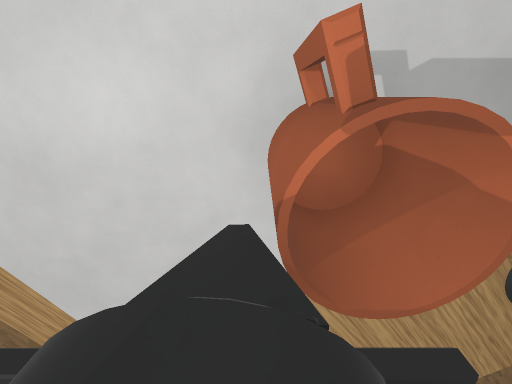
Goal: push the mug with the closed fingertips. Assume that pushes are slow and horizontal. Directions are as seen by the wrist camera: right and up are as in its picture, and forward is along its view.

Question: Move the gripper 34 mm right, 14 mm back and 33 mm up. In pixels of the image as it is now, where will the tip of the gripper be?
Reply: [319, 157]

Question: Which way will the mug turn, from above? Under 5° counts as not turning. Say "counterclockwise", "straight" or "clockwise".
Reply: clockwise

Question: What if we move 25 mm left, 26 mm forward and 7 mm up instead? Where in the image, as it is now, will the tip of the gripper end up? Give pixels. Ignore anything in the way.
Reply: [199, 211]

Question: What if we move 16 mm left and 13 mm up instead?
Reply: [204, 203]
